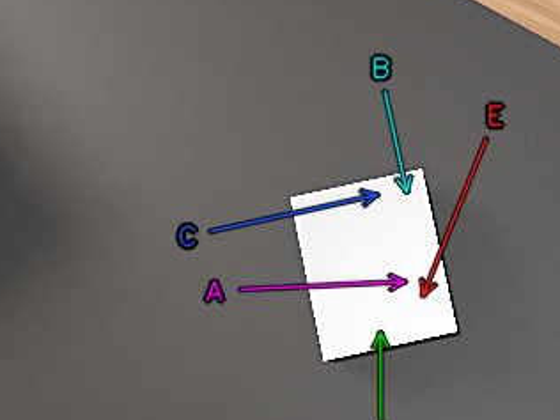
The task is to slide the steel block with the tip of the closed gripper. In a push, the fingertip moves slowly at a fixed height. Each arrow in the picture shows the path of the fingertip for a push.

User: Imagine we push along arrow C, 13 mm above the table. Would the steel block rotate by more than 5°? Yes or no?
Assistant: Yes
